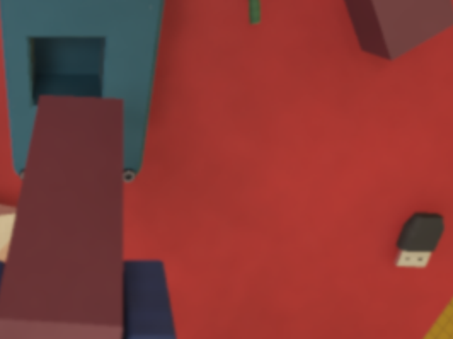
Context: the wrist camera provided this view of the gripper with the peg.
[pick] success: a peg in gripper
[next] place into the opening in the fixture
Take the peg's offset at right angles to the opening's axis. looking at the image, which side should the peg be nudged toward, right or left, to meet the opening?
left
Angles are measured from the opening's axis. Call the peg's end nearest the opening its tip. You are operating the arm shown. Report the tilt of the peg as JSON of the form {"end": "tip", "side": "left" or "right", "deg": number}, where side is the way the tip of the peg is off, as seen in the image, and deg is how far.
{"end": "tip", "side": "right", "deg": 4}
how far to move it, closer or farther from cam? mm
farther, 1.3 mm
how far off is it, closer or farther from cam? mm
closer, 1.3 mm
